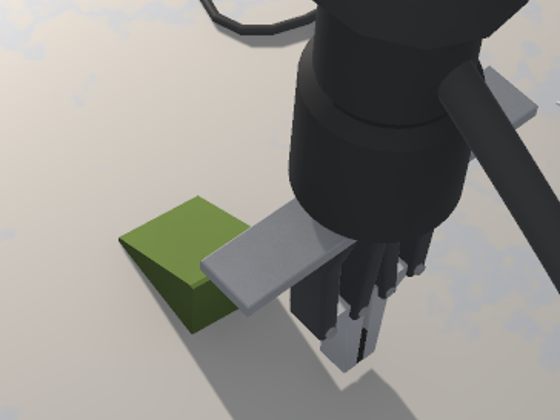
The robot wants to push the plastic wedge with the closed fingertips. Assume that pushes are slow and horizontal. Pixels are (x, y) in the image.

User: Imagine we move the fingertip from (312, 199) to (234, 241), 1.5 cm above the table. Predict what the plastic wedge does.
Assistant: It slides along with almost no turn.
